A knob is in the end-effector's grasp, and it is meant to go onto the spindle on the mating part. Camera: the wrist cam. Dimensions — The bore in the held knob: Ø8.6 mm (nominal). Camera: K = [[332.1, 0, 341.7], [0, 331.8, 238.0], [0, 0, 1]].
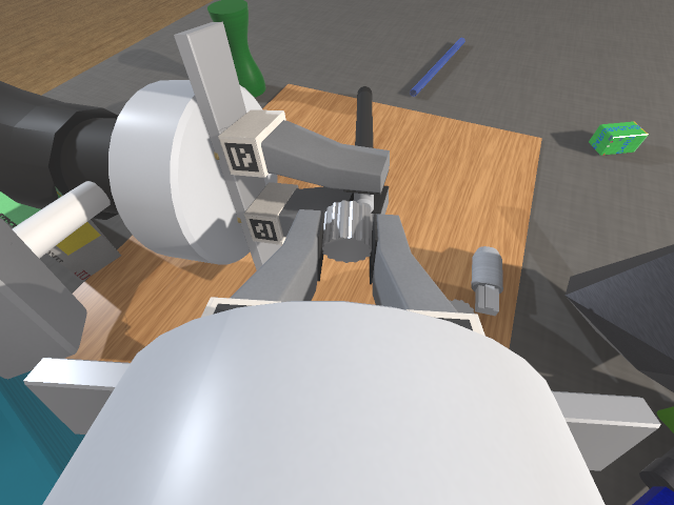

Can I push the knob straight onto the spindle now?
Not yet. Swing the knob's back end 15° to the near side, pivoting on its leading end. Shift the knob 5.8 mm right. Then slide it straight on.
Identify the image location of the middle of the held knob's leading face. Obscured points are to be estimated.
(348, 215)
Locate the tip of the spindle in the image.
(363, 208)
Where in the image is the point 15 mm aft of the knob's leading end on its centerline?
(346, 247)
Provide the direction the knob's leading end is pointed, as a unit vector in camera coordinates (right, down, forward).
[0.05, -0.84, 0.53]
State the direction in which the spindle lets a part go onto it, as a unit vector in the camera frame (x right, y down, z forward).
[0.05, -0.68, 0.73]
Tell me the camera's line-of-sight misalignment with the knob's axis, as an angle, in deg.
54°
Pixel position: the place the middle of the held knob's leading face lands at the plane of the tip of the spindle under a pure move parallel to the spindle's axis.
(349, 208)
